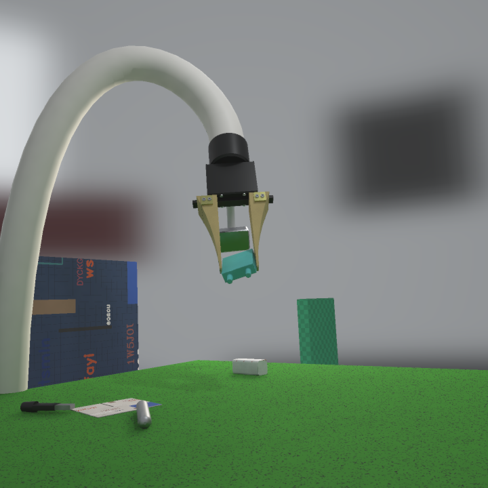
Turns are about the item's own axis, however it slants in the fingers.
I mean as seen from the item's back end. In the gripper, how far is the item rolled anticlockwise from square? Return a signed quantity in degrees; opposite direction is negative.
-18

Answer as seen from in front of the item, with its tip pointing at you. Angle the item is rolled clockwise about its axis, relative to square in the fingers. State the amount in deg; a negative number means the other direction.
-18

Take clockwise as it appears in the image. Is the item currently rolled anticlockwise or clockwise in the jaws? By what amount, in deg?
18° anticlockwise

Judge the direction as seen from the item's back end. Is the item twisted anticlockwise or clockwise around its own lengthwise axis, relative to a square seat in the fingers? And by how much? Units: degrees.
18° clockwise
